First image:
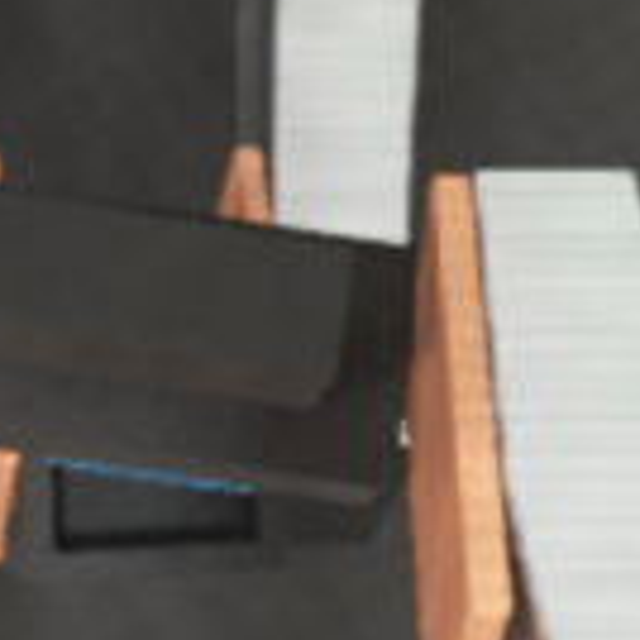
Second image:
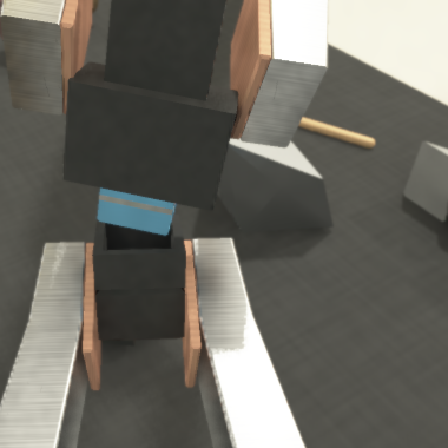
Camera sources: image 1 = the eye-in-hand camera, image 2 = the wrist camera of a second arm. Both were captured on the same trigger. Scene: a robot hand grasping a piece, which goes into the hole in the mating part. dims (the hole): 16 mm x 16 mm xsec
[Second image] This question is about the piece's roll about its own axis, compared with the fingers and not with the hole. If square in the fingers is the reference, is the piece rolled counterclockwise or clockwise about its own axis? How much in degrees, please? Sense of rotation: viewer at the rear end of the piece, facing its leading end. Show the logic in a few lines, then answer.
Across its leading end, its midline runs from [106, 206] to [170, 219]
Square in the fingers, that would run from [106, 208] to [170, 217]
So it's rolled about 9° clockwise
So: clockwise, 9 deg

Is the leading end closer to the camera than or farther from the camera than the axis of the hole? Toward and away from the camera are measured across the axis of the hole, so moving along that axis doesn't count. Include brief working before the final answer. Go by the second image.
Leading end at [138, 212], hole at [138, 233]
Gap along the axis ≈ 7.2 mm
Pushed straight in, it lands at [139, 243]
Its miss has a component of 9.6 px closer to the camera
Scale that way ≈ 1.95 px/mm
Offset = 9.6 / 1.95 = 4.9 mm
So: closer

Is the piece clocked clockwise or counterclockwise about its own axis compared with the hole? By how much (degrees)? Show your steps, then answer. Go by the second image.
Across its leading end, its midline runs from [106, 206] to [170, 219]
Matched to the hole, that would run from [106, 209] to [170, 216]
So it's rolled about 11° clockwise
So: clockwise, 11 deg

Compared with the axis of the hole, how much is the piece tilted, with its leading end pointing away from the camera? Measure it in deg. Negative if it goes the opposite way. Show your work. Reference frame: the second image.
If it were straight, the piece would be seen about 67° from end-on
It's seen about 62° from end-on
Its rear end leans 67 - 62 = 5° closer to the camera, so its leading end points farther from the camera
So: 5

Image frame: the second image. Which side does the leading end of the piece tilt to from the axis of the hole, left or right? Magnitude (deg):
left, 9 deg
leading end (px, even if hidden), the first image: [165, 378]
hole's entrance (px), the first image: [154, 444]
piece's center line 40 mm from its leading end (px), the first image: [166, 301]
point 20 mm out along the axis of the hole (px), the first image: [199, 445]
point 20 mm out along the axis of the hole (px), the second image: [136, 147]
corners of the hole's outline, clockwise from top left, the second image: [105, 220], [171, 218], [175, 248], [102, 250]
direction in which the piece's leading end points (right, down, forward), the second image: [-0.14, 0.81, 0.57]
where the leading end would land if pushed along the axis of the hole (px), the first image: [150, 380]
